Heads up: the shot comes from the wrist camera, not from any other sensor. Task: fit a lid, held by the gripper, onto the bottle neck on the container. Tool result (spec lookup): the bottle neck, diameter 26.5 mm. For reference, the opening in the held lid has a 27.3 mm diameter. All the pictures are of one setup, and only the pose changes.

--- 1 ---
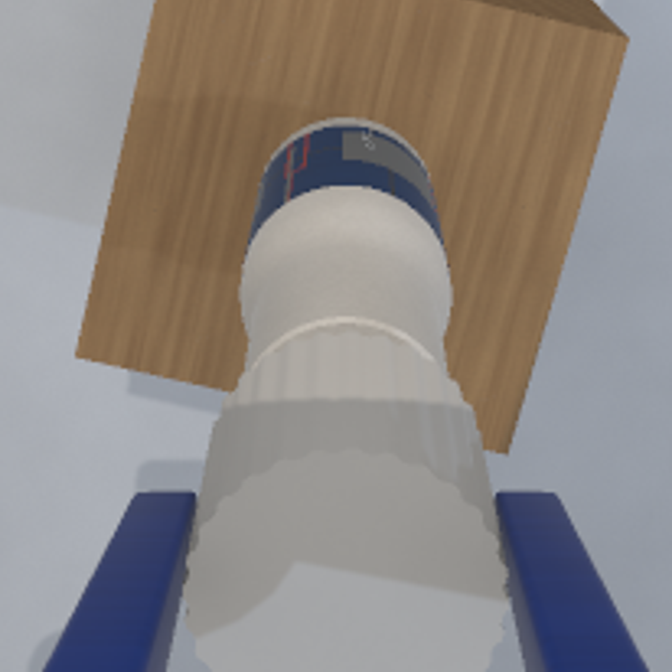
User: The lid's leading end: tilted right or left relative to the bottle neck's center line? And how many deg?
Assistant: 0°
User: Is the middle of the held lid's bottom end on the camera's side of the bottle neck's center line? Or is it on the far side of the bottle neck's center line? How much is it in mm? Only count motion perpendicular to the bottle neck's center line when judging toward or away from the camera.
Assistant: 0.0 mm
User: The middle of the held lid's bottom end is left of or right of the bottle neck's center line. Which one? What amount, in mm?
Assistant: 0.0 mm
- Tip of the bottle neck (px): (345, 420)
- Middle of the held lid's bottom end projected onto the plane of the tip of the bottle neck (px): (345, 420)

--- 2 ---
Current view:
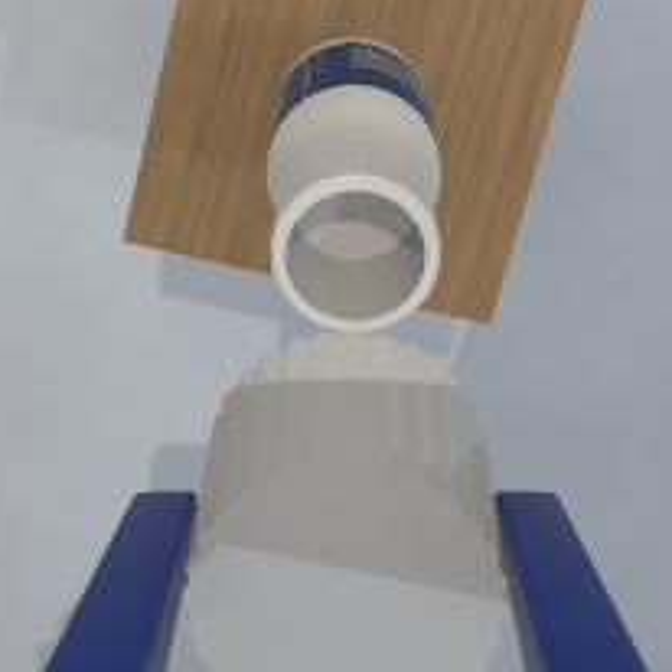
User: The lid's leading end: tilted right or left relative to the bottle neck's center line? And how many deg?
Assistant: 1° right
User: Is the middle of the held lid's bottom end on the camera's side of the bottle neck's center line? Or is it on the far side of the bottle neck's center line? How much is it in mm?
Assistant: 1.8 mm to the far side
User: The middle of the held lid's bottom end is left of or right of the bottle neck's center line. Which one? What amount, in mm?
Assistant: 1.3 mm left
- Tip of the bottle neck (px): (355, 256)
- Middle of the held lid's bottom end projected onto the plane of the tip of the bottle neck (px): (346, 267)

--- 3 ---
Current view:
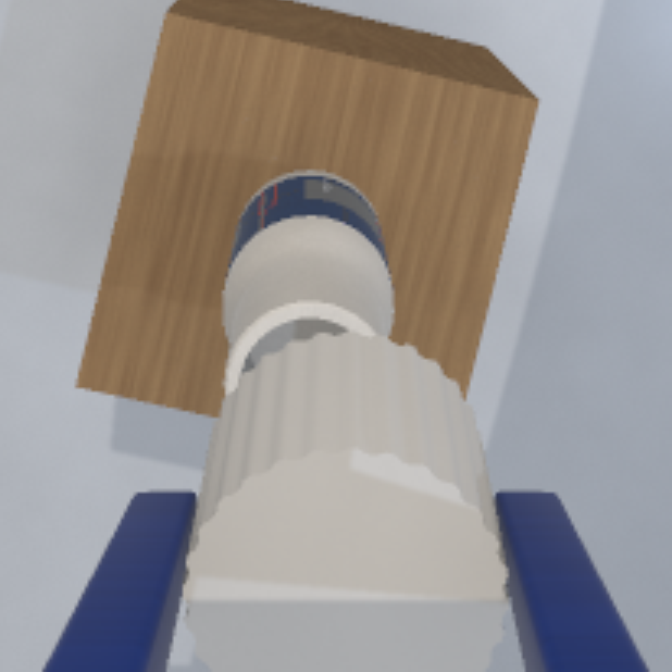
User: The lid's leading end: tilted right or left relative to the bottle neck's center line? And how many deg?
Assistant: 2° right
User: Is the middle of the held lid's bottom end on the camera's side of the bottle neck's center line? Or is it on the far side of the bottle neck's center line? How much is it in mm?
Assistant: 13.0 mm to the camera's side
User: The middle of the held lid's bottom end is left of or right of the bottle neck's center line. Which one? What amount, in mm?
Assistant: 4.7 mm right
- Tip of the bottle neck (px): (308, 386)
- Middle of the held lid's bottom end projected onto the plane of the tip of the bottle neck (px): (336, 302)

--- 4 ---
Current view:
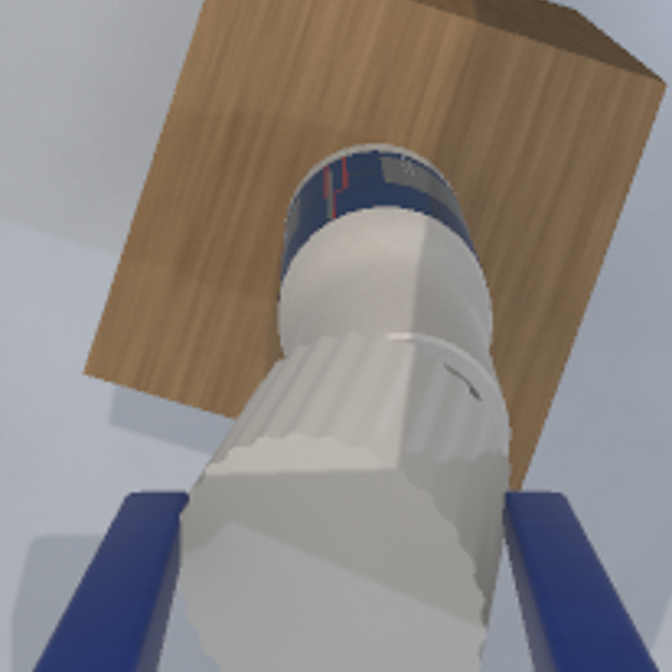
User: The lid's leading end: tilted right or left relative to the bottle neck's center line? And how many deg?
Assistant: 18° right
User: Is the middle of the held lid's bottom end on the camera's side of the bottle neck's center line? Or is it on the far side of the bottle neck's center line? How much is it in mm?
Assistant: 0.8 mm to the camera's side
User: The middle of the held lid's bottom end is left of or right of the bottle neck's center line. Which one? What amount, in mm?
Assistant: 3.5 mm left
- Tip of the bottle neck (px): (401, 440)
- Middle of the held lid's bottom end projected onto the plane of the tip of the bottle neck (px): (372, 438)

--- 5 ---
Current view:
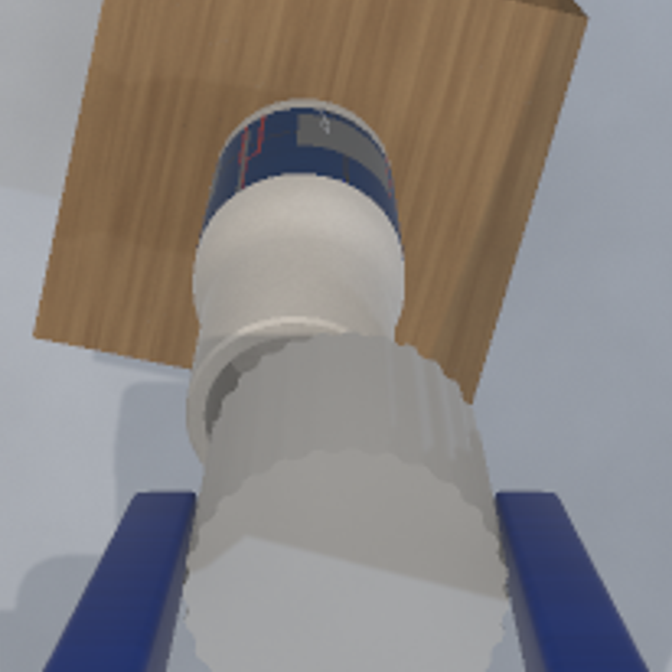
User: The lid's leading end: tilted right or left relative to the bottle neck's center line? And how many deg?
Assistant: 1° right
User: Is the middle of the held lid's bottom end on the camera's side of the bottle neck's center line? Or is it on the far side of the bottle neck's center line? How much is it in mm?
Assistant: 0.4 mm to the far side
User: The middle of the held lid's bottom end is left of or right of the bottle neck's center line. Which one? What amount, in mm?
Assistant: 6.2 mm right
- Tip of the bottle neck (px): (294, 417)
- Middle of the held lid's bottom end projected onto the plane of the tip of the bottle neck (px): (344, 419)

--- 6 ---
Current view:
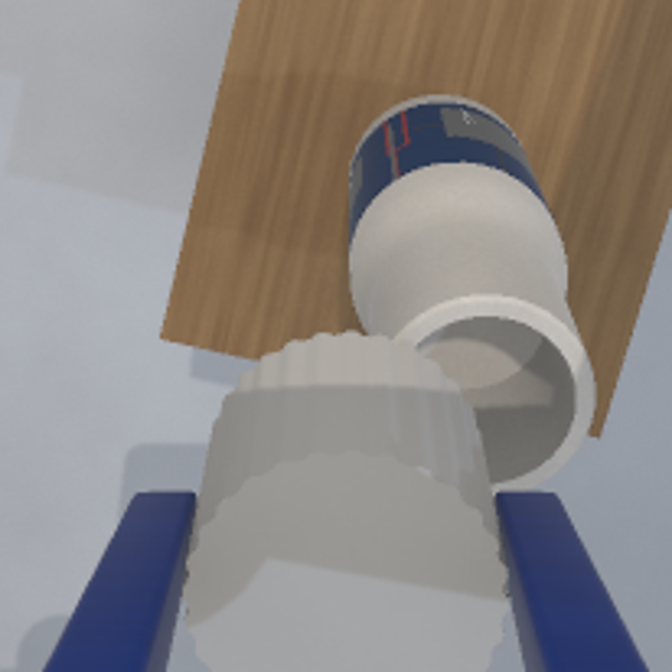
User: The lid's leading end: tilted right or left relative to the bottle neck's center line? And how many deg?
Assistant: 0°
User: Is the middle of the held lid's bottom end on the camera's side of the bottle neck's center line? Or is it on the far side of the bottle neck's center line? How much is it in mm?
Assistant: 3.0 mm to the far side
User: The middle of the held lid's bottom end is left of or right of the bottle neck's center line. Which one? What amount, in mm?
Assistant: 16.8 mm left
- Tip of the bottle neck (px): (484, 401)
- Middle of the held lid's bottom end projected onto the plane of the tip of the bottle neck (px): (345, 437)

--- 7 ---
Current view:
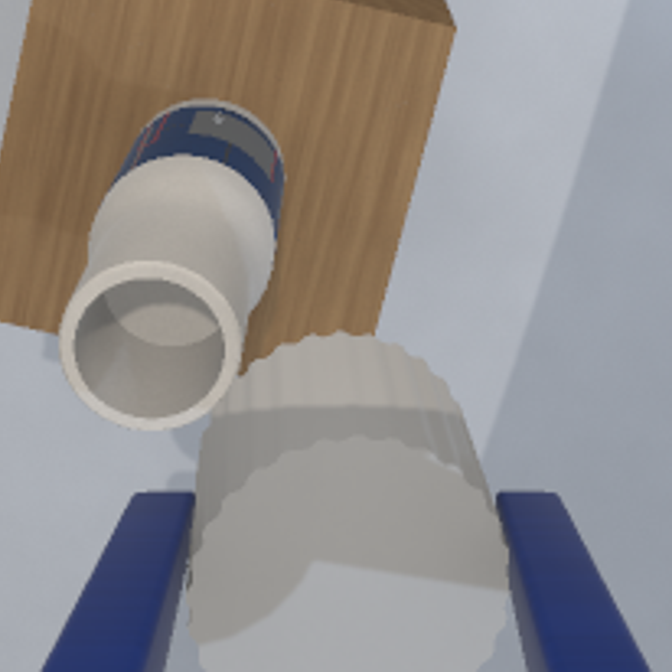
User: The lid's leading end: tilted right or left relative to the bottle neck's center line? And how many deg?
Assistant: 4° left
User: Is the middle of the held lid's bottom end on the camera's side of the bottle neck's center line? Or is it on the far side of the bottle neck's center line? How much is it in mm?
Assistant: 8.2 mm to the camera's side
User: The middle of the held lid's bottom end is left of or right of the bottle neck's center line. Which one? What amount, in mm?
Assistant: 25.9 mm right
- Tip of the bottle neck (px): (149, 349)
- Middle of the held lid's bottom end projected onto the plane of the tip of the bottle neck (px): (337, 325)

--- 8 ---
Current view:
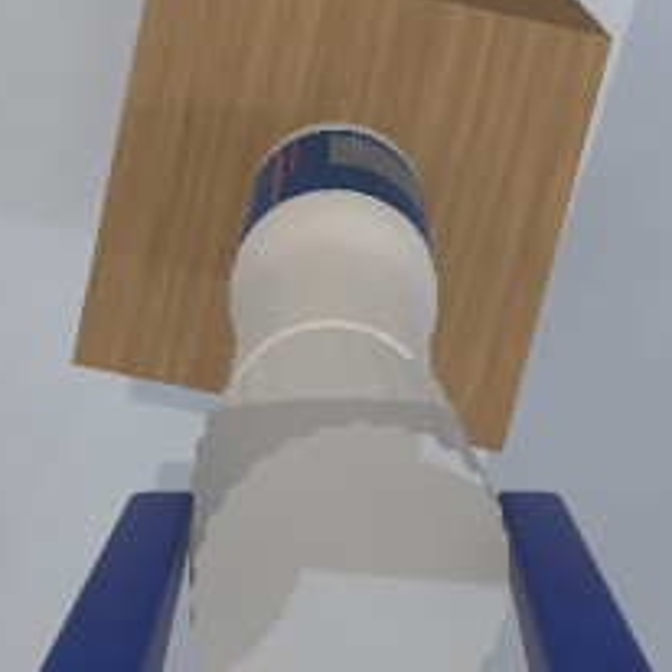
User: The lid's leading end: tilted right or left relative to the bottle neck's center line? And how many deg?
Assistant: 8° left
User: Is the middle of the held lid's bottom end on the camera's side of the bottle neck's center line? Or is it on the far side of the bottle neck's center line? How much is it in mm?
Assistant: 0.3 mm to the camera's side
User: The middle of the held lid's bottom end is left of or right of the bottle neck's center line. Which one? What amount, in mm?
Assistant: 0.0 mm
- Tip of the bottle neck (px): (331, 422)
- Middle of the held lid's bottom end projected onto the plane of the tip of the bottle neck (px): (331, 419)
